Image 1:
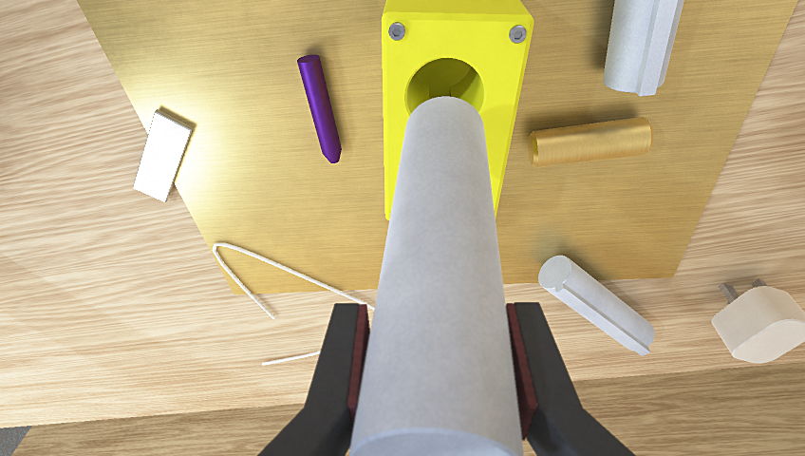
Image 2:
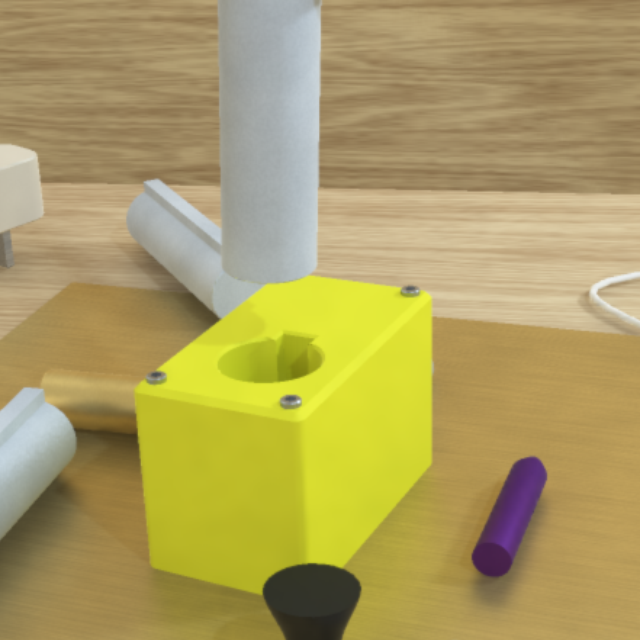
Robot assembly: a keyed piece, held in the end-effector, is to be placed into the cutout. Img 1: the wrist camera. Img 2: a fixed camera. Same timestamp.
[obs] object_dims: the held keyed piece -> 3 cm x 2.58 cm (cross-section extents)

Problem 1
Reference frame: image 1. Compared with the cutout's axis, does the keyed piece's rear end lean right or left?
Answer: left
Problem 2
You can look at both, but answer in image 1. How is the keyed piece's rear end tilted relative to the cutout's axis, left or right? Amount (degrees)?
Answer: 3° left
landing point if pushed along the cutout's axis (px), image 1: [441, 97]
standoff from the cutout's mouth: 28 mm
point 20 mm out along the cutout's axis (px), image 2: [266, 292]
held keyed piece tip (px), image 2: [269, 266]
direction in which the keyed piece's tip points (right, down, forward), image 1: [0.09, -0.65, 0.75]
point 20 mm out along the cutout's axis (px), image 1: [447, 122]
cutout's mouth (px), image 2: [269, 359]
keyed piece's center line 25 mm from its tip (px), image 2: [269, 177]
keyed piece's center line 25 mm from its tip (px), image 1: [443, 175]
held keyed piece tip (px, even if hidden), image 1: [444, 133]
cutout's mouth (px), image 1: [445, 98]
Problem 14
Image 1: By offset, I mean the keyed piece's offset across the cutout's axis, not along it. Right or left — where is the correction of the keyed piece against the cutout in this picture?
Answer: Right
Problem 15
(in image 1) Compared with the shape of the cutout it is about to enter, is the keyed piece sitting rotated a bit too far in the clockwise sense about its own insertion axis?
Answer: No
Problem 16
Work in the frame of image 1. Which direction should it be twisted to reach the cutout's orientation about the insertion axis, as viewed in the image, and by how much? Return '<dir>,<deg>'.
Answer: clockwise,2
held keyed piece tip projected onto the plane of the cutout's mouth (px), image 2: [274, 359]
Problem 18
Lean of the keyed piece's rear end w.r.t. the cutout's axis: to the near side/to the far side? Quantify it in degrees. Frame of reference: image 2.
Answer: 1° to the near side
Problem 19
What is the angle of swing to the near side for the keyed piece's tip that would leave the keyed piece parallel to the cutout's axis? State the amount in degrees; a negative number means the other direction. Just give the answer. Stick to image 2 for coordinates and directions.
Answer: 1
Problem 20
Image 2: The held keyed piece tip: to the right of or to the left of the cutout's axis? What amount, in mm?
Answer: 1 mm right
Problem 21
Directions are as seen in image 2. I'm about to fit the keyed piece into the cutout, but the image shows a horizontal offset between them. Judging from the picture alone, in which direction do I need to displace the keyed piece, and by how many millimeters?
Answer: Left, 1 mm.
